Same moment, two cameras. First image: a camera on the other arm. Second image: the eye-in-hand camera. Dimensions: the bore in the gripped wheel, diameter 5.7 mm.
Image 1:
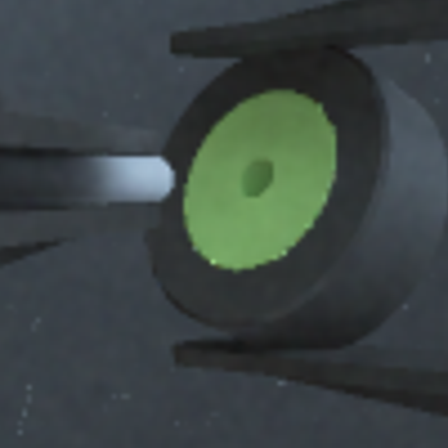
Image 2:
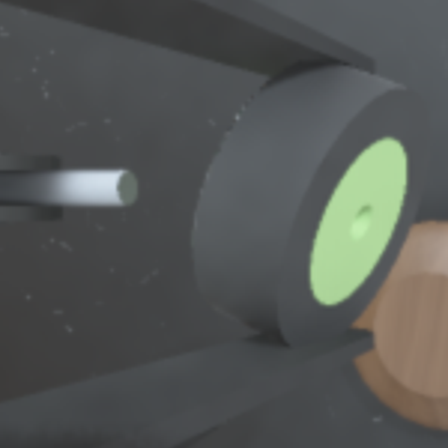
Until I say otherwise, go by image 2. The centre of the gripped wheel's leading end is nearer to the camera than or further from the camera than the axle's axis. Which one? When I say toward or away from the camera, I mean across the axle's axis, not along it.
Further
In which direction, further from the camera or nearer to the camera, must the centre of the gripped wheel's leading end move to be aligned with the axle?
Nearer
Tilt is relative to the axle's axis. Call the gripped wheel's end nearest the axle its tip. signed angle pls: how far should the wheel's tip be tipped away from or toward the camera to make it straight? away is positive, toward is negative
-4°
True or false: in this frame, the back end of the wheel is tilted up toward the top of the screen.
False
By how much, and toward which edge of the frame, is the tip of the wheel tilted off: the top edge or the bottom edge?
21° toward the top edge
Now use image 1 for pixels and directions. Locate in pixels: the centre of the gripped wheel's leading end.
(256, 177)
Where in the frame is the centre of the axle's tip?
(155, 179)
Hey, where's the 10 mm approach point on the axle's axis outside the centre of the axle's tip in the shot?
(208, 179)
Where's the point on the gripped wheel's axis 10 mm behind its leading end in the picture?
(301, 204)
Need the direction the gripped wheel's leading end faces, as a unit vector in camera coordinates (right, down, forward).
[-0.65, -0.36, -0.67]
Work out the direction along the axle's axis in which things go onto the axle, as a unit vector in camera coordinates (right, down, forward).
[-0.65, 0.00, -0.76]
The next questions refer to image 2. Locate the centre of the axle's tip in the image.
(127, 188)
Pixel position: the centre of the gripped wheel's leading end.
(279, 186)
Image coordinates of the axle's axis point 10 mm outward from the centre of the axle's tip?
(183, 187)
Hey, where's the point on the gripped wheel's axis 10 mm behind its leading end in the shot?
(335, 211)
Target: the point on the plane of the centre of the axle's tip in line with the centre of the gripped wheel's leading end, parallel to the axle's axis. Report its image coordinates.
(140, 187)
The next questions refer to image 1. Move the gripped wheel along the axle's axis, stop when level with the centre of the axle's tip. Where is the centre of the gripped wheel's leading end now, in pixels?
(133, 177)
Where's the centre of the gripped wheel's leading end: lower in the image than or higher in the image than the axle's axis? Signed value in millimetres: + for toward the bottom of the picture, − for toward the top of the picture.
0
